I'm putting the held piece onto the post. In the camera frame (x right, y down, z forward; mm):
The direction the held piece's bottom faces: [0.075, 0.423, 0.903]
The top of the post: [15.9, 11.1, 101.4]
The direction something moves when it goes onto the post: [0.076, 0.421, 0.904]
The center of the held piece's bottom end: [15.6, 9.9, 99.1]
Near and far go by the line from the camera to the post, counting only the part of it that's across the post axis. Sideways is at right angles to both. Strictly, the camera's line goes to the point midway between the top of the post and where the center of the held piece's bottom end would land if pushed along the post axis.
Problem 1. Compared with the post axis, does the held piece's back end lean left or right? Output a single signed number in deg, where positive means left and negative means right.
0

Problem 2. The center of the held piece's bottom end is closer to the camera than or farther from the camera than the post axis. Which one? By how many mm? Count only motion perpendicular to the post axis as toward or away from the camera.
farther, 0.1 mm

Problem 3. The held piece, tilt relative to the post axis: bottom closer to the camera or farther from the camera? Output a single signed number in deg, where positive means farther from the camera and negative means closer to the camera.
0
